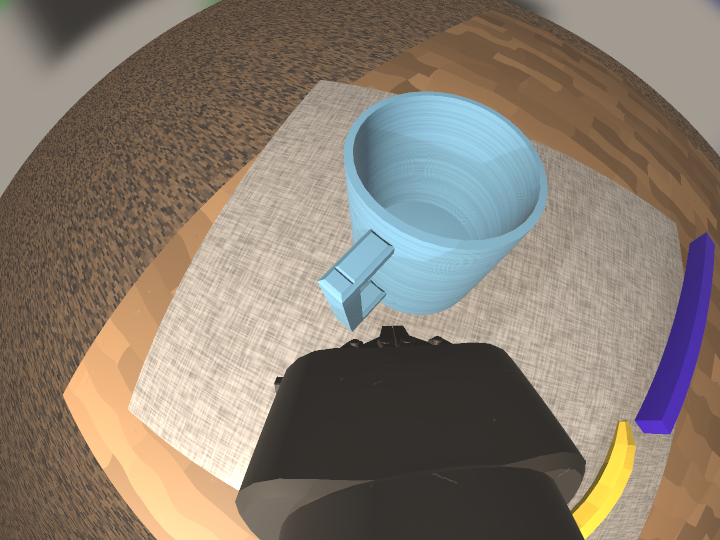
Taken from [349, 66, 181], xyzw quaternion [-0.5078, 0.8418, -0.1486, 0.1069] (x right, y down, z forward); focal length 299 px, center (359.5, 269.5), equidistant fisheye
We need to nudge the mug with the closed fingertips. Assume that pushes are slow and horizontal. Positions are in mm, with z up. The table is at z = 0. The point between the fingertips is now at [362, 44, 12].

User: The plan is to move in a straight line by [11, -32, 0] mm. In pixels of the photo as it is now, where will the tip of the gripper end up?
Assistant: [430, 297]

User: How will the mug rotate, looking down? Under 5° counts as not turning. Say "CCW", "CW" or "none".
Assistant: CCW

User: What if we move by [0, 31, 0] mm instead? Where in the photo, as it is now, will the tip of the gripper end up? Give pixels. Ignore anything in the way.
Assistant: [343, 365]
